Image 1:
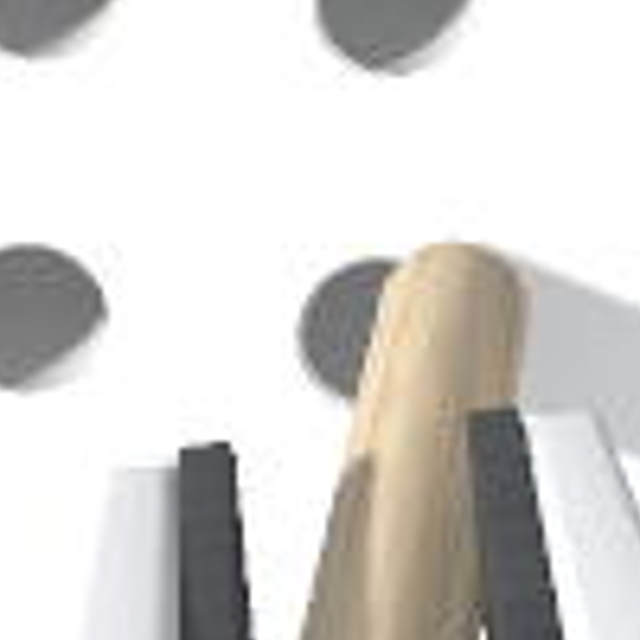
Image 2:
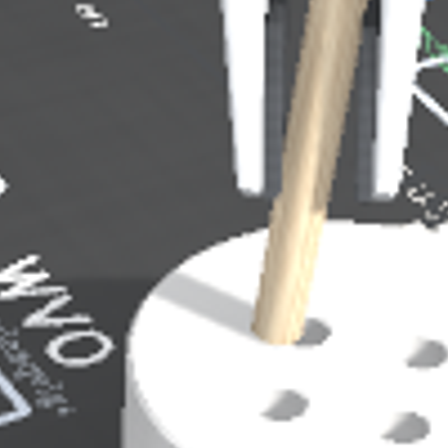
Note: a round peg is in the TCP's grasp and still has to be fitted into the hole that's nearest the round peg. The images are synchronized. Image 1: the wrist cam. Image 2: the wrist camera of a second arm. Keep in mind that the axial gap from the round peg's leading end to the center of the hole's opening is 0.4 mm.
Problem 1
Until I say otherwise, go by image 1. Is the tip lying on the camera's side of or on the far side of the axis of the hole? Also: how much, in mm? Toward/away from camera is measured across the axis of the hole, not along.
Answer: camera's side, 1.6 mm

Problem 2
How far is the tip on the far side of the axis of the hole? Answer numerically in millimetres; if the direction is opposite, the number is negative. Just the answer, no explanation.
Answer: -1.6

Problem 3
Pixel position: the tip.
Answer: (454, 311)

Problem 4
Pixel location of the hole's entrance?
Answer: (382, 337)

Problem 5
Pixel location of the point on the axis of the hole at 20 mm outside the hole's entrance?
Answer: (372, 532)

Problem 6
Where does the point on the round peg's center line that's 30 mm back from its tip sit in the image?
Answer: (395, 613)

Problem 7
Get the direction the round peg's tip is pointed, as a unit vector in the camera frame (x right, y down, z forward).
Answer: [0.04, -0.18, 0.98]

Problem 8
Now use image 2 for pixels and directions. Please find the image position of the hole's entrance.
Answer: (302, 329)

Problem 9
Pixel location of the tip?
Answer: (276, 329)

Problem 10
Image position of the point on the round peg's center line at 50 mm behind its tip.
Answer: (338, 5)

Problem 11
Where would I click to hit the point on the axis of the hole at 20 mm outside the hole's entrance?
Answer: (315, 206)

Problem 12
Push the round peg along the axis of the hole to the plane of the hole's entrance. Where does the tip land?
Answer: (276, 332)

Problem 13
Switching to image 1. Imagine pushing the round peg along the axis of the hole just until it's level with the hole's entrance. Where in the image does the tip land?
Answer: (454, 307)

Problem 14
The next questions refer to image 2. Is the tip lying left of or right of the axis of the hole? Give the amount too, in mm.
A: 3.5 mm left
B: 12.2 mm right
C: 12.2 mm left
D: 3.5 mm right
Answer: A

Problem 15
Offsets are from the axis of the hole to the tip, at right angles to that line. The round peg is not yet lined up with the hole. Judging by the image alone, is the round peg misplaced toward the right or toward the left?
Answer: Toward the left

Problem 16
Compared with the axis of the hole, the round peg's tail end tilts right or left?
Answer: right

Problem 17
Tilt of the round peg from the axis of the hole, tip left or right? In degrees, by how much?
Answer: left, 4.3 degrees
